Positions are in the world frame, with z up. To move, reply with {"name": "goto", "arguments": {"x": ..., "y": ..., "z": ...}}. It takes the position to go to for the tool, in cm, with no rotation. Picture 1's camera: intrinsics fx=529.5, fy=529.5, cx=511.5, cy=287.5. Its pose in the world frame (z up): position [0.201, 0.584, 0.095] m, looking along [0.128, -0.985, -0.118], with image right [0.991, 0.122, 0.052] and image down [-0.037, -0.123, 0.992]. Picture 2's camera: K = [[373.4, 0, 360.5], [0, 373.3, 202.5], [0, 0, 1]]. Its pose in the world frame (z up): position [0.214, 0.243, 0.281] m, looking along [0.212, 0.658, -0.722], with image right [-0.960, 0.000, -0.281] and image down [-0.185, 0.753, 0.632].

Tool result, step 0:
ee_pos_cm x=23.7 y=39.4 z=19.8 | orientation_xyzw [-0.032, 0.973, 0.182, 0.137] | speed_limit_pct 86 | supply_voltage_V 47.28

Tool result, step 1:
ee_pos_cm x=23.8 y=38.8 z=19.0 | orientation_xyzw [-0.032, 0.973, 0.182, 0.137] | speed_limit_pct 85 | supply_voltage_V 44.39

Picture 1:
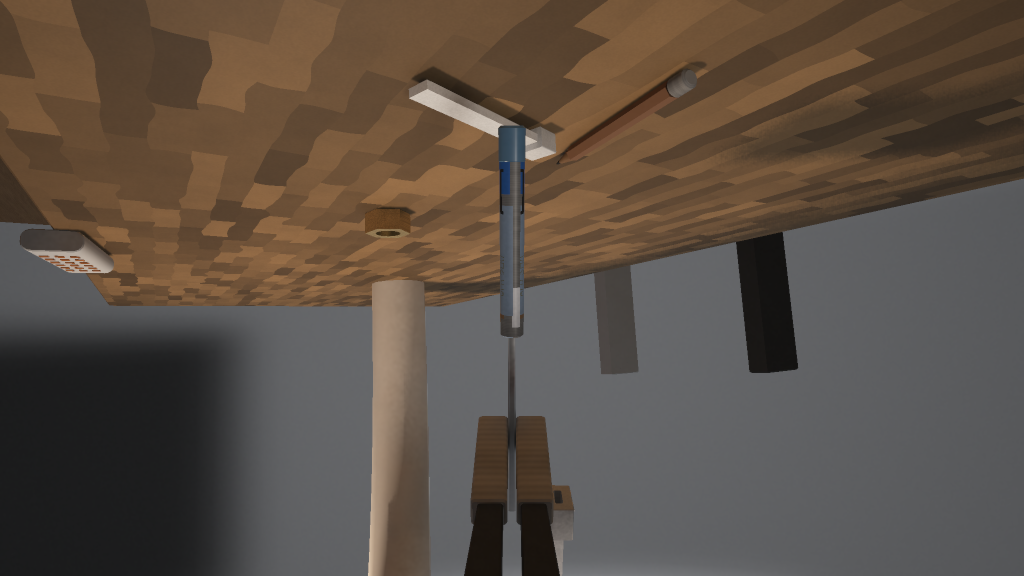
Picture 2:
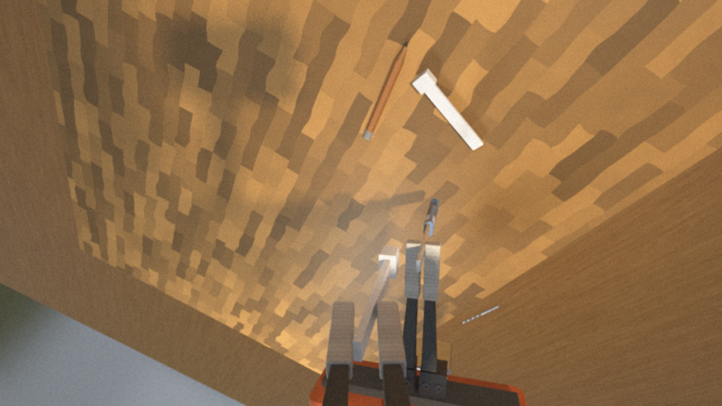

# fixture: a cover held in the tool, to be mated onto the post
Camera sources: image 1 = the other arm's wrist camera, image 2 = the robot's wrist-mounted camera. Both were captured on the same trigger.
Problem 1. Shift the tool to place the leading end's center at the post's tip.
{"name": "goto", "arguments": {"x": 22.2, "y": 39.0, "z": 19.0}}

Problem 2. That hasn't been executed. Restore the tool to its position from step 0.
{"name": "goto", "arguments": {"x": 23.7, "y": 39.4, "z": 19.8}}
